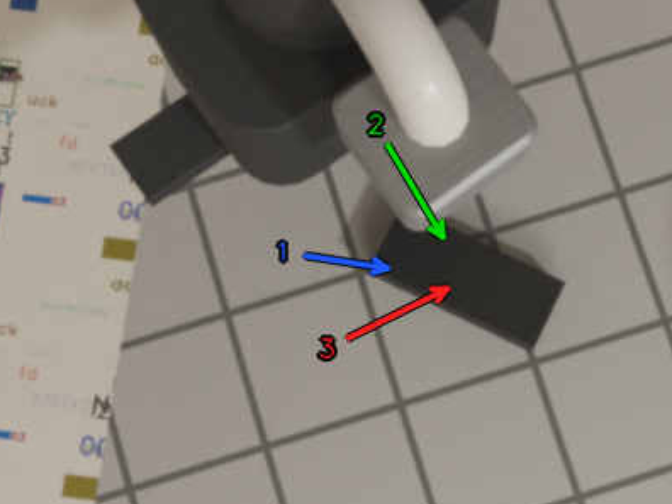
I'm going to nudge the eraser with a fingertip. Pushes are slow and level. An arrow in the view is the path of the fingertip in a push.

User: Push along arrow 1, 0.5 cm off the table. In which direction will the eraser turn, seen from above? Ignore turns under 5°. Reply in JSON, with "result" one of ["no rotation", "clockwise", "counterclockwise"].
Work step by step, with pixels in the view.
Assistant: The push goes from (305, 255) to (387, 268).
In the view, it goes mostly right.
The center of mass is at (466, 278).
The push's line passes through the center of mass.
Pushing right, through the center of mass, slides it with almost no turn.
Answer: {"result": "no rotation"}
